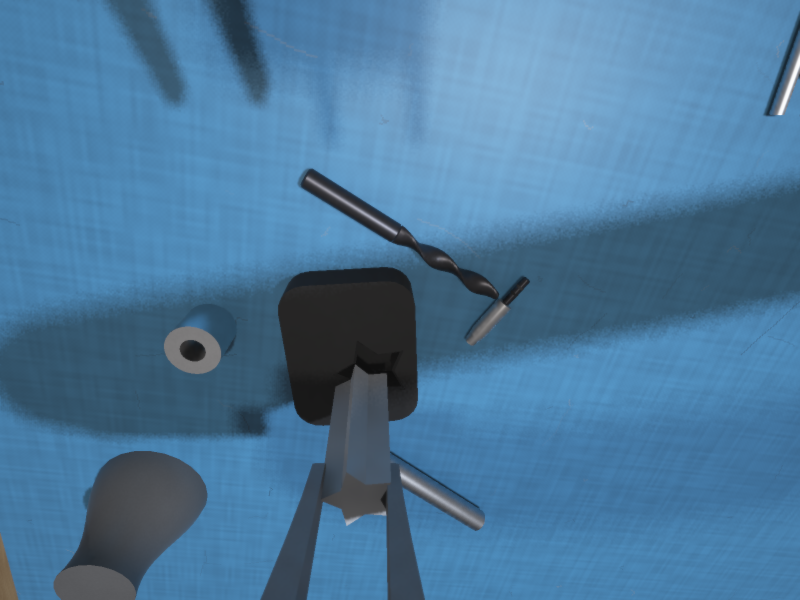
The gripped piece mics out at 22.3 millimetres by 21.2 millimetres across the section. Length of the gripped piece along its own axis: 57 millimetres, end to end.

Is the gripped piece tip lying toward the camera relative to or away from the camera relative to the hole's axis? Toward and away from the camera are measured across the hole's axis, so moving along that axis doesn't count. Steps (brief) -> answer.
Tip at [363, 386], hole at [372, 372]
Gap along the axis ≈ 1.1 mm
Pushed straight in, it lands at [363, 385]
Its miss has a component of 12.8 px away from the camera
Scale that way ≈ 1.99 px/mm
Offset = 12.8 / 1.99 = 6.4 mm
Answer: Away
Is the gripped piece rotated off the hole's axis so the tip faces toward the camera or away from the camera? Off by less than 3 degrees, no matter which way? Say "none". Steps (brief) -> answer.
Tip at [363, 386]
50 mm back along its center line: [359, 481]
If it were straight, that would be at [359, 481]
The difference has a component of 0.0 px toward the camera
At about 2.35 px/mm, that's 0.0 / 2.35 = 0.0 mm
Its tail end leans asin(0.0 / 50) = 0° that way
Answer: none
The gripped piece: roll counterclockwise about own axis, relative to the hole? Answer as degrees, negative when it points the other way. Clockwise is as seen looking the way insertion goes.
-5
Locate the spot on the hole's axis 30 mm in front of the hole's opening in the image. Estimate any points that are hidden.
[371, 420]
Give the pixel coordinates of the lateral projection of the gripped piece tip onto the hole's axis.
[372, 374]
